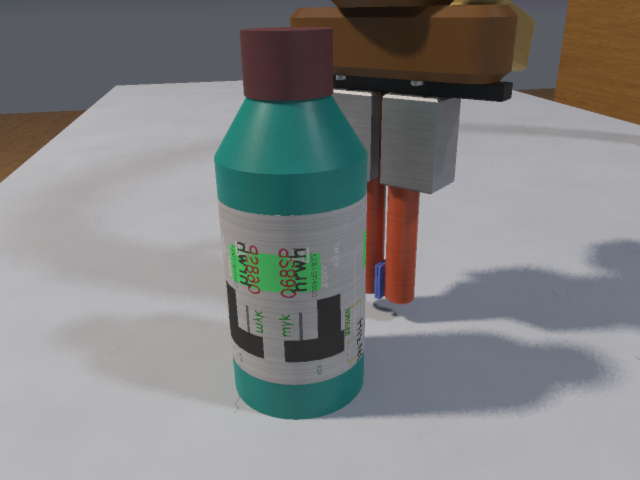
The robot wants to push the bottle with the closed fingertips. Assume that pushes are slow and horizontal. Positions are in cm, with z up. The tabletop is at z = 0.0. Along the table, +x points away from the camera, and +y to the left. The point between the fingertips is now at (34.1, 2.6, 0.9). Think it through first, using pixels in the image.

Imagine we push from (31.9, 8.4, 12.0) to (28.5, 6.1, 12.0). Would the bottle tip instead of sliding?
Center of mass: (294, 249)
Path: (233, 48) to (293, 54)
The push is 12.0 cm up, and the edge of the base is 2.5 cm past the center of mass.
Tipping takes table friction over about 0.2, and most tables have more.
Answer: Yes.
